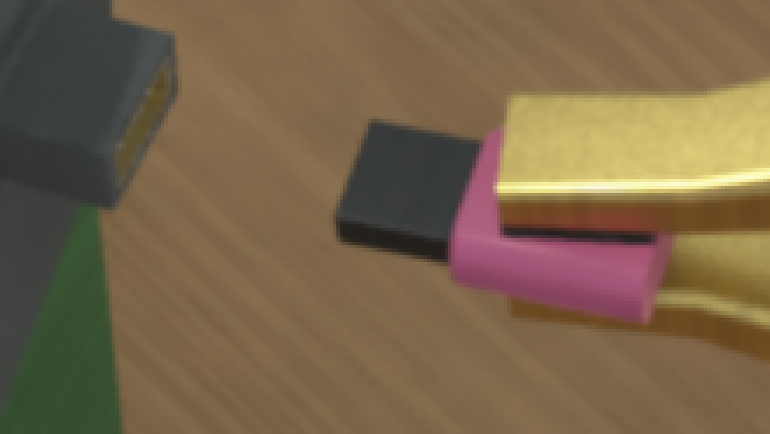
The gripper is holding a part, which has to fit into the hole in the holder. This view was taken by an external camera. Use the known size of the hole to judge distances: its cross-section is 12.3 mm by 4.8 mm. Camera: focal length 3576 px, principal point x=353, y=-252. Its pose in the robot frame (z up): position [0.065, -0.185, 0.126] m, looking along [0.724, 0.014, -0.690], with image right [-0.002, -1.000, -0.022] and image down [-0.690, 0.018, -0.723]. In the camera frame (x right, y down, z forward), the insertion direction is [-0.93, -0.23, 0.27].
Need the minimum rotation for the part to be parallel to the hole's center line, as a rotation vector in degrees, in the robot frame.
[3, -1, -3]
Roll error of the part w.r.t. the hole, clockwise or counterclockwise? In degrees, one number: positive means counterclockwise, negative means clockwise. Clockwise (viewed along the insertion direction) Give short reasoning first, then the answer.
Across its tip, its midline runs from x=334, y=229 to x=372, y=131
Matched to the hole, that would run from x=334, y=226 to x=373, y=134
So it's rolled about 5° counterclockwise
Final answer: +5
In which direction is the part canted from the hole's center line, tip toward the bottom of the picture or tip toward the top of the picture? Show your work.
Tip at x=354, y=180
30 mm back along its center line: x=655, y=242
If it were straight, that would be at x=650, y=263
The difference has a component of 21.7 px toward the top of the picture
At about 10.66 px/mm, that's 21.7 / 10.66 = 2.0 mm
Its tail end leans asin(2.0 / 30) = 4° that way, so its tip points toward the bottom of the picture
Final answer: Down
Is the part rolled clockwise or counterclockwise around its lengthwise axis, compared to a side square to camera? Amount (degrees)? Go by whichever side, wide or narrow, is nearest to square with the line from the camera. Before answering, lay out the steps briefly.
Across its tip, its midline runs from x=334, y=229 to x=372, y=131
Square to the camera, that would run from x=341, y=241 to x=366, y=118
So it's rolled about 33° clockwise
Final answer: Clockwise, 33°
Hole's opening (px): x=143, y=121
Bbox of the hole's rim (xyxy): [117, 61, 169, 183]
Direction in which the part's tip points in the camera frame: [-0.95, -0.16, 0.27]
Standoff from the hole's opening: 22.1 mm
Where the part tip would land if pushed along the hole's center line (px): x=143, y=120
